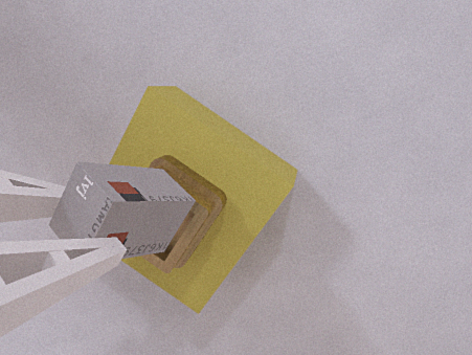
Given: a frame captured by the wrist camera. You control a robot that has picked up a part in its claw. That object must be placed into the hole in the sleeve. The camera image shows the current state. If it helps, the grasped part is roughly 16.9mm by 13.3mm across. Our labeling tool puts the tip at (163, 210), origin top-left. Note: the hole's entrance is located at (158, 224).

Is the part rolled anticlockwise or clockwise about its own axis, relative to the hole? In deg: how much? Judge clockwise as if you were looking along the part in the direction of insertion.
anticlockwise, 1°
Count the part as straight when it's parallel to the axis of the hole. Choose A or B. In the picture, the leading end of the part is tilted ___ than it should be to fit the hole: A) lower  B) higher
A
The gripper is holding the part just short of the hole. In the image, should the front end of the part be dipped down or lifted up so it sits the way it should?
up
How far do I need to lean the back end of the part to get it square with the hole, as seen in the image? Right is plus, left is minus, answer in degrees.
20°
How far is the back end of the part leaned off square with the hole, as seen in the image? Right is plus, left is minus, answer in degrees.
-20°
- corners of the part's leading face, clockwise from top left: (163, 169), (196, 200), (164, 251), (135, 219)
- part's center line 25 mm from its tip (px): (85, 213)
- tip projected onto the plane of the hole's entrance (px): (170, 205)
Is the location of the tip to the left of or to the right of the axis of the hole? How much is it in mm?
right, 4 mm
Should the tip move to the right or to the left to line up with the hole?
left
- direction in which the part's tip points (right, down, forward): [0.55, -0.06, 0.83]
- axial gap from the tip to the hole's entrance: 5 mm
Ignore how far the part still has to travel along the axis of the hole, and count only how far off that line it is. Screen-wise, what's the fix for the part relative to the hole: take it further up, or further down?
Take it further down on the screen.
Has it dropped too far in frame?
No
